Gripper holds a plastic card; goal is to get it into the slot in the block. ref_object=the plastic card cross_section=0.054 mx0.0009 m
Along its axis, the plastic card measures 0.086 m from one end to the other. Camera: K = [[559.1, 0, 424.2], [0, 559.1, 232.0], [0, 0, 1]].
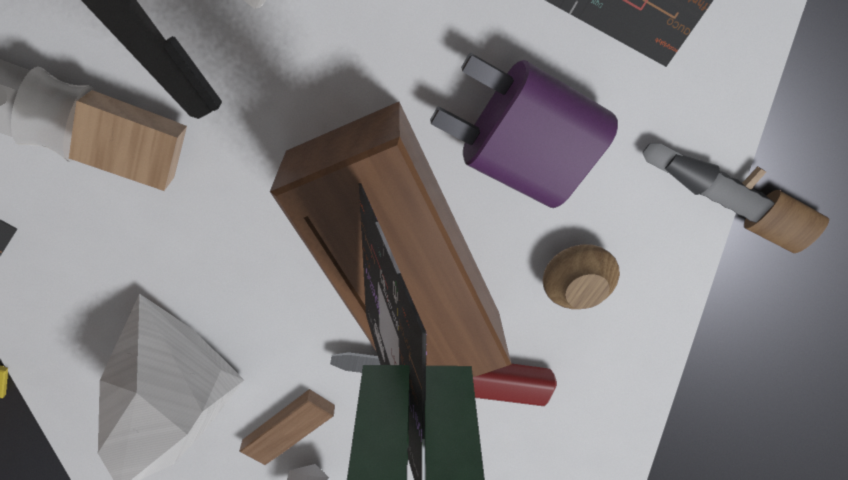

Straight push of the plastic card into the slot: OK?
No. Swing the plastic card's rear end 11 deg to the left and 8 deg further from the camera, pivoting on its tip. Roll it 24 deg anticlockwise, as seen from its rear end. Shift the plastic card 7.0 mm to the left and 12.8 mm further from the camera. Then guide it straight in.

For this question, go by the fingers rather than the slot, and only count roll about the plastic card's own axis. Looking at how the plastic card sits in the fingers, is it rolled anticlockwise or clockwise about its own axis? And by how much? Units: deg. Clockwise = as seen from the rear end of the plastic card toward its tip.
1 deg anticlockwise
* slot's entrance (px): [342, 273]
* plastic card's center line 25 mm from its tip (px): [376, 288]
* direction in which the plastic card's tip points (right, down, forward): [-0.26, -0.44, 0.86]
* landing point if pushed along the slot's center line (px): [364, 247]
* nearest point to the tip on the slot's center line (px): [341, 279]
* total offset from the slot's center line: 14.6 mm
